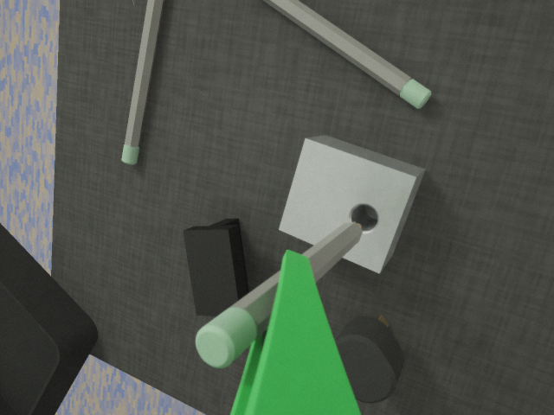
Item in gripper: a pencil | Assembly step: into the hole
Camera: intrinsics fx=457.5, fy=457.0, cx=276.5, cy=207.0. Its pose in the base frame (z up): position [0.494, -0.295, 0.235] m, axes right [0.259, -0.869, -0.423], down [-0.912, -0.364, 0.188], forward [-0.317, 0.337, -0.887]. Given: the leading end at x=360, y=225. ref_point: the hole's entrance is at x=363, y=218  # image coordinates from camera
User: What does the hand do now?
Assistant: It's lined up and straight, so slide it straight in.
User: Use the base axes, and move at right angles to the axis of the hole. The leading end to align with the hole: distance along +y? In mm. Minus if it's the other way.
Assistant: 1
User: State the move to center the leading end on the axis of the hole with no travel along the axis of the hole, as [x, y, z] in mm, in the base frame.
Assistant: [0.4, 1.1, 0.0]
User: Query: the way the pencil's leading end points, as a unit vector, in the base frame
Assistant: [-0.01, 0.00, -1.00]
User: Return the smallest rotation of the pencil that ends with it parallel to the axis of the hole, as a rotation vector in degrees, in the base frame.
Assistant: [0, 0, 0]
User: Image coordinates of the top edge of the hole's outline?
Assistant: x=364, y=205
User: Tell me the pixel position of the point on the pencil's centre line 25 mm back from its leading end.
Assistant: x=343, y=238
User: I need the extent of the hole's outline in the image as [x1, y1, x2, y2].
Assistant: [350, 205, 377, 231]
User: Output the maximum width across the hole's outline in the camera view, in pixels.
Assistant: 27
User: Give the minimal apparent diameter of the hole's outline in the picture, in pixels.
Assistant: 26
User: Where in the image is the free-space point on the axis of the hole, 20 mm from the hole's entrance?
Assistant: x=351, y=228
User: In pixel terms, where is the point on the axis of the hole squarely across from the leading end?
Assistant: x=358, y=223
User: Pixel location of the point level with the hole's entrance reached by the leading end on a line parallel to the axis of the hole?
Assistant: x=365, y=220
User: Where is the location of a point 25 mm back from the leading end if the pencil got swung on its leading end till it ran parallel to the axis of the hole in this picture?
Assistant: x=343, y=239
